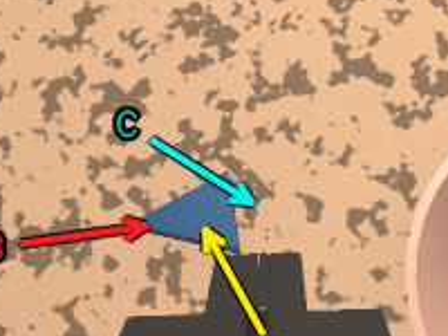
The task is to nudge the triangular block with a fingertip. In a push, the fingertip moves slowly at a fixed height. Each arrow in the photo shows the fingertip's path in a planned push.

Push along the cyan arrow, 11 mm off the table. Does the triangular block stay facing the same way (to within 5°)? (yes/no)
no

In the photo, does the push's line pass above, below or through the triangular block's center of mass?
Above it

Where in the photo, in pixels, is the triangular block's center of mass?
[201, 217]
